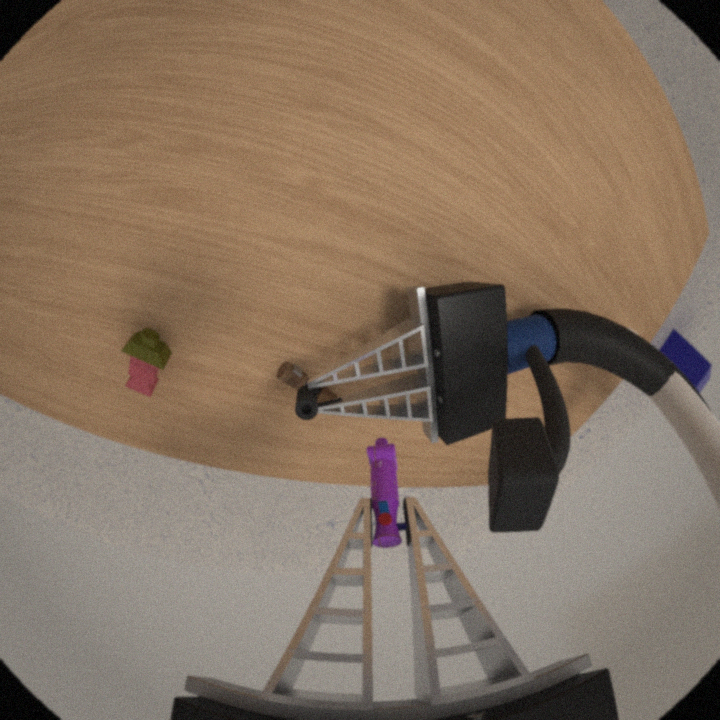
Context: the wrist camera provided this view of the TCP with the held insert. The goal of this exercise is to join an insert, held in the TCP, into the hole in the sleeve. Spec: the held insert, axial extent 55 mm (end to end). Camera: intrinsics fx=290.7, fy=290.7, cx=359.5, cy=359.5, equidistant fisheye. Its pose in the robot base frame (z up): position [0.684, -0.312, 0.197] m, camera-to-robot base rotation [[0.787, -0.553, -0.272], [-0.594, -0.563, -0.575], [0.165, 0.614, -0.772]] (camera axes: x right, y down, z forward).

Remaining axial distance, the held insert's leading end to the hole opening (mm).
43 mm
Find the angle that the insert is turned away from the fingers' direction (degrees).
0°
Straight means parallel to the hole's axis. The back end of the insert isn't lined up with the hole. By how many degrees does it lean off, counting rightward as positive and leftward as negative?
-10°
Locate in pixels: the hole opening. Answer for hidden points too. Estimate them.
(306, 410)
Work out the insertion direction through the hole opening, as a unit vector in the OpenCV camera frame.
[-0.14, -0.29, 0.95]
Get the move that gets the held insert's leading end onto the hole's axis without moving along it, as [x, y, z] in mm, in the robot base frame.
[-30.2, 23.6, -0.6]
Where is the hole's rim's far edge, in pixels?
(307, 414)
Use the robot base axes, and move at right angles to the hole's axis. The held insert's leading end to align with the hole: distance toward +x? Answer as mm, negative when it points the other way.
-30
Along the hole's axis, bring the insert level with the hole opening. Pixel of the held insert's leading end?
(367, 404)
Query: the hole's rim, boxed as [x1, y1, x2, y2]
[301, 405, 311, 414]
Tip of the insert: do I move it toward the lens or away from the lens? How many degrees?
Away from the lens, 11°
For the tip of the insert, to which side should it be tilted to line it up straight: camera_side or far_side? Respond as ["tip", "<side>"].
["tip", "far_side"]
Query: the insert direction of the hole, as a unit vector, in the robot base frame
[-0.21, -0.29, -0.93]
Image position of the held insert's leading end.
(381, 441)
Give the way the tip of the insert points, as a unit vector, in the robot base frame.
[0.04, -0.23, -0.97]
